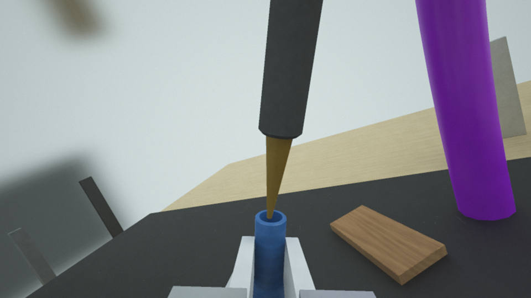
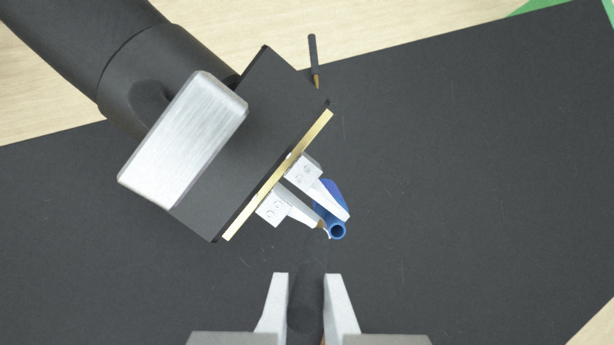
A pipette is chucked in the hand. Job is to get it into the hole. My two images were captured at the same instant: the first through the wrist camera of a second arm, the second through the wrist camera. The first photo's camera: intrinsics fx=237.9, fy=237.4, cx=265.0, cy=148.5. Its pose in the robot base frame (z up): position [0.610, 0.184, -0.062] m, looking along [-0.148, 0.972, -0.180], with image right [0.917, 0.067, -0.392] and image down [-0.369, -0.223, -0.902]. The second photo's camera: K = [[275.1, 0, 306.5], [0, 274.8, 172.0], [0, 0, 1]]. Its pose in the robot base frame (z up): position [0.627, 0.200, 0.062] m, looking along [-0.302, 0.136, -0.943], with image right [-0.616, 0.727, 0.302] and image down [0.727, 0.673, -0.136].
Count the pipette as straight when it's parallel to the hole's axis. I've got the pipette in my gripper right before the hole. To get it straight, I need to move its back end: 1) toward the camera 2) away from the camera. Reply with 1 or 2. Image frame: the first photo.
2
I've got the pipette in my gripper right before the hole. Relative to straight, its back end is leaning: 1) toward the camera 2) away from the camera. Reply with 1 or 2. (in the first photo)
1
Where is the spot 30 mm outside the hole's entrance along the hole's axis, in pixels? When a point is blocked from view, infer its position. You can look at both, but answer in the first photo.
(273, 134)
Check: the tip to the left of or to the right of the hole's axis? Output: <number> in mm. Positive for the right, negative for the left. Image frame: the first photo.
0
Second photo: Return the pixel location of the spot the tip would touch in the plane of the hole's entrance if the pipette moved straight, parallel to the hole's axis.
(319, 215)
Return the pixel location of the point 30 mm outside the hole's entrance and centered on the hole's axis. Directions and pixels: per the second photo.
(344, 253)
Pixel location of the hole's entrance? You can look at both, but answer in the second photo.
(337, 231)
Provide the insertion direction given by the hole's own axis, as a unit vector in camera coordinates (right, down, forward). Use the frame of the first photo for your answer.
[-0.03, 0.97, 0.23]
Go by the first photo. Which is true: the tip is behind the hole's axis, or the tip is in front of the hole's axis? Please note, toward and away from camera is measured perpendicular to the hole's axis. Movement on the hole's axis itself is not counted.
in front
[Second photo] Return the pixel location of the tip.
(320, 220)
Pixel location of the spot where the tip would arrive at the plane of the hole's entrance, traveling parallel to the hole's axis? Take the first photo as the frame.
(268, 242)
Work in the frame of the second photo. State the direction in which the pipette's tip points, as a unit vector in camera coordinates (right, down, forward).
[0.11, -0.17, 0.98]
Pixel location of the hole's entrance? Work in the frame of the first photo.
(270, 216)
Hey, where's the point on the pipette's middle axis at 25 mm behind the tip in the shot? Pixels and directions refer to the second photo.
(317, 236)
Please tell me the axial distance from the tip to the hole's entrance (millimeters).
8
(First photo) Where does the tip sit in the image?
(269, 217)
